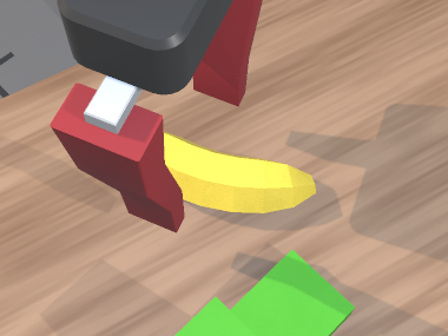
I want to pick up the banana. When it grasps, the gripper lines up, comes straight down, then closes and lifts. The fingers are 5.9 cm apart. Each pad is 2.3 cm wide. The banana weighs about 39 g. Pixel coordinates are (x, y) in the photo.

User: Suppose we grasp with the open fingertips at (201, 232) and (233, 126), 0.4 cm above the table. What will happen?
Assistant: It's held firmly, and lifts cleanly.
